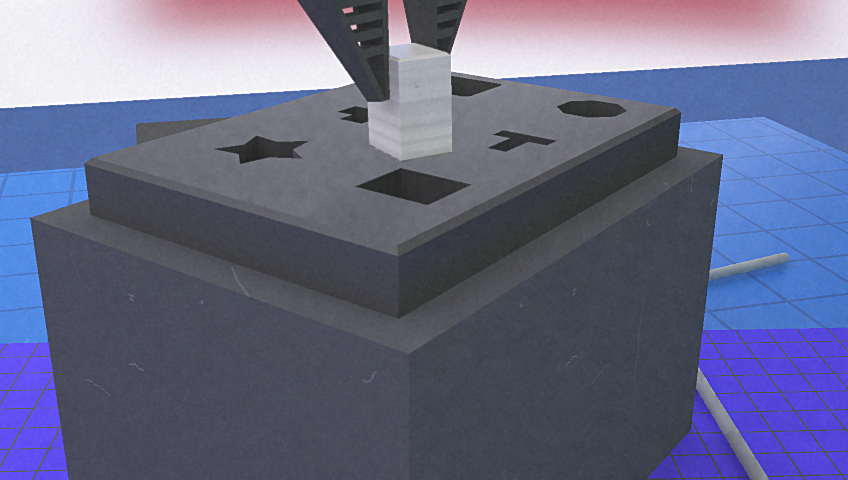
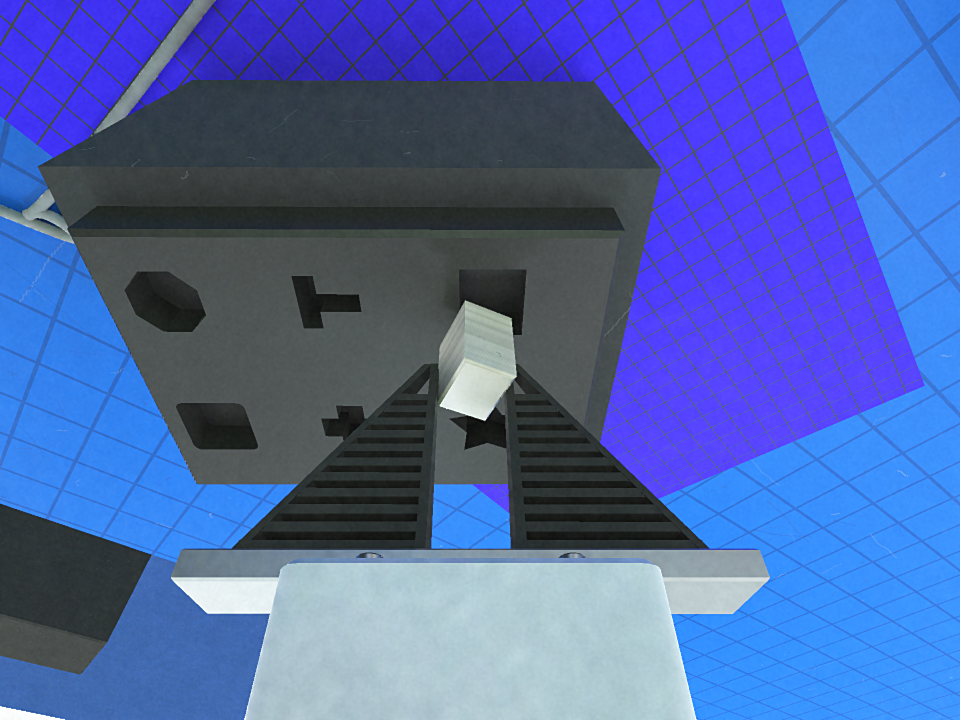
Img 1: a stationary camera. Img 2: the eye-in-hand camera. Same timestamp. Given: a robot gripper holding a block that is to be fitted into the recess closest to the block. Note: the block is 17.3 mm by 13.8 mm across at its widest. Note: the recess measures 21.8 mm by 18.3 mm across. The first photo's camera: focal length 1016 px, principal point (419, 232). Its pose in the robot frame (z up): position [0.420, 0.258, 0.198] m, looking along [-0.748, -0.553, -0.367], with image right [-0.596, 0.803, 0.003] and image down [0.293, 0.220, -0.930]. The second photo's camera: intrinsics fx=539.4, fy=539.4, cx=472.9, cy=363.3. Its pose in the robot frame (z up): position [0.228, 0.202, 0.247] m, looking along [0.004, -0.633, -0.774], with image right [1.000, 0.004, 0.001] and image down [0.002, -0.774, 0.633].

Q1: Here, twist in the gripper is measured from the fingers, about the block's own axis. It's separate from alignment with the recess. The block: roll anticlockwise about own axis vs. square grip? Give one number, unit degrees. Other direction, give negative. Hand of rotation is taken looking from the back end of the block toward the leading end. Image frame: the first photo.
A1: -25
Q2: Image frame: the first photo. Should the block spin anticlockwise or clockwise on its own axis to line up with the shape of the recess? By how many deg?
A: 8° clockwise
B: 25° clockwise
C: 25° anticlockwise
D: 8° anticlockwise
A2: C
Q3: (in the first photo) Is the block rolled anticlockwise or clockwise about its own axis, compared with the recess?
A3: clockwise
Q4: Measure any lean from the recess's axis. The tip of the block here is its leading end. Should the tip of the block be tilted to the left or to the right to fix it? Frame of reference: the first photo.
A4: The tip should be tilted to the left.
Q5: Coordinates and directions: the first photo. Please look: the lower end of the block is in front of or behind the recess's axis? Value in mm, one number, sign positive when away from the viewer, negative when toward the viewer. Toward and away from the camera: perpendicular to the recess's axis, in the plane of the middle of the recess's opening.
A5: 6.6
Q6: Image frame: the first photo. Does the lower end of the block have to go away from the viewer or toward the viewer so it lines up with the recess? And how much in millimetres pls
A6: 6.6 mm toward
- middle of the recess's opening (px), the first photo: (413, 185)
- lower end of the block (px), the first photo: (410, 150)
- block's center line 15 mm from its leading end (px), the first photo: (408, 90)
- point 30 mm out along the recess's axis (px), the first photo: (413, 62)
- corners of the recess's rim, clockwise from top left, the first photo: (354, 186), (400, 167), (472, 184), (427, 205)
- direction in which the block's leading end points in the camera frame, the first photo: [0.03, 0.94, 0.35]
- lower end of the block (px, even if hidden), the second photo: (474, 330)
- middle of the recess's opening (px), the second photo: (491, 303)
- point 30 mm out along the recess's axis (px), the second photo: (495, 372)
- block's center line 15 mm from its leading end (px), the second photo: (475, 366)
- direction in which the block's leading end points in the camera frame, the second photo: [0.00, -0.66, 0.75]
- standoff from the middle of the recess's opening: 6.8 mm
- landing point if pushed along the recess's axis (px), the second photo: (474, 317)
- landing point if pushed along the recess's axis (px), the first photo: (410, 177)
